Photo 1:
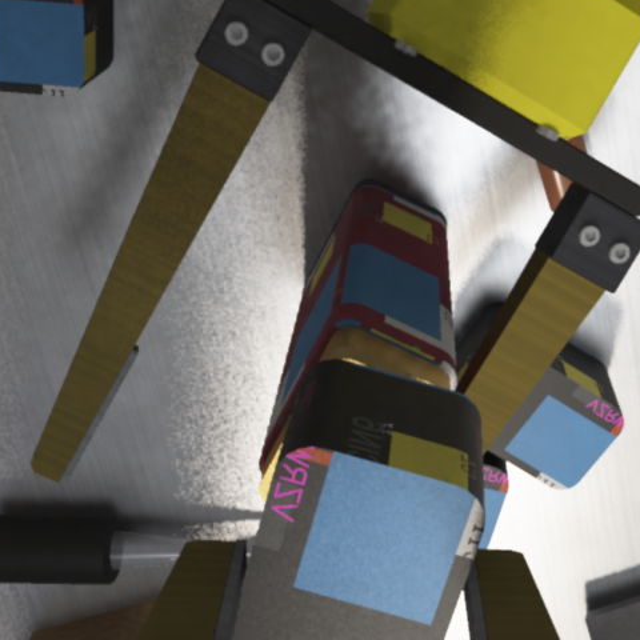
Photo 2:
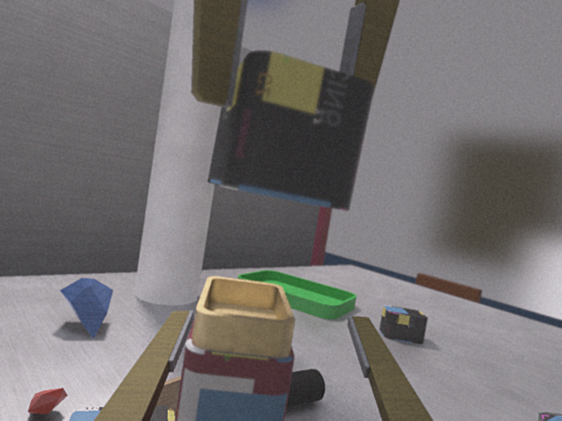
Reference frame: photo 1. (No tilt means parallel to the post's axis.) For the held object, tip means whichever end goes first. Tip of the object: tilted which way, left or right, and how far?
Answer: 2.0° to the right
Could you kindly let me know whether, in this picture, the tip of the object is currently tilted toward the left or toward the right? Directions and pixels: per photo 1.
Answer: The tip is tilted toward the right.
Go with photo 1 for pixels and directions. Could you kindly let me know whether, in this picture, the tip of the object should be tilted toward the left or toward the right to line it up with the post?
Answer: The tip should be tilted toward the left.
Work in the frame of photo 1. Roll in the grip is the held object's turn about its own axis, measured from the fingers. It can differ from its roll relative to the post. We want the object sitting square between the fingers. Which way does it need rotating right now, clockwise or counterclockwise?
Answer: It needs rotating counterclockwise, by 13.4°.
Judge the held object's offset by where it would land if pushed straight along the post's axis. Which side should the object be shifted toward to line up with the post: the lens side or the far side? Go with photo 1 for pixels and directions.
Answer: the far side
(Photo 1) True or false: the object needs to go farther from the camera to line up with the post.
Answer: True
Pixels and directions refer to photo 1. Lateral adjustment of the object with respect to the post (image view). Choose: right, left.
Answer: Left
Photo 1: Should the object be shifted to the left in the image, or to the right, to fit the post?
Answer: It should be shifted to the left.
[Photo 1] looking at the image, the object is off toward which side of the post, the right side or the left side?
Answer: the right side
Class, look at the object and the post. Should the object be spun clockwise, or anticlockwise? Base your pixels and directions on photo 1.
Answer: clockwise
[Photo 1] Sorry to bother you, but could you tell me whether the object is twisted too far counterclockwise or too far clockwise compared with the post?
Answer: Counterclockwise
